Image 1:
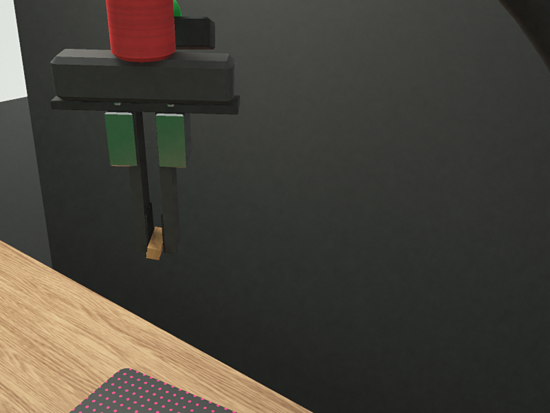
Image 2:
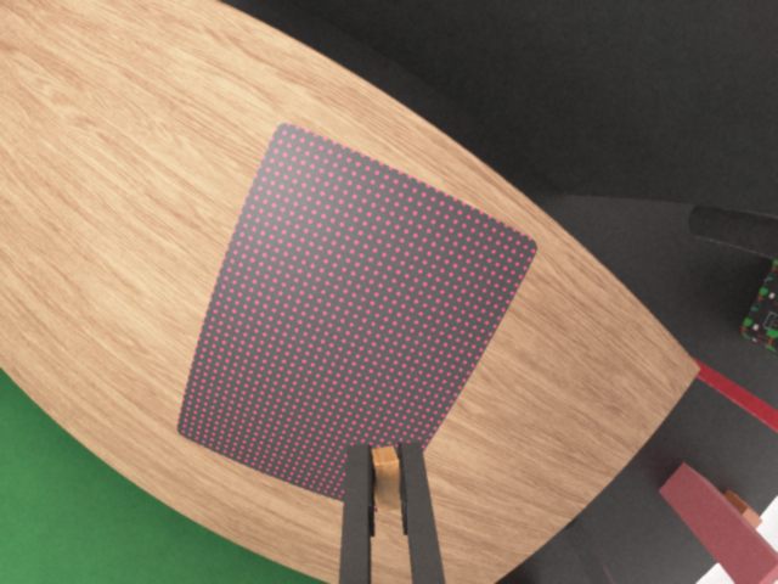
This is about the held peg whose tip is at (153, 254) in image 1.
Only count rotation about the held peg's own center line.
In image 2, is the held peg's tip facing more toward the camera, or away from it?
away
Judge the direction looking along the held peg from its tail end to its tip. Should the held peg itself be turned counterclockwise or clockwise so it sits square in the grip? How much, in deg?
clockwise, 10°
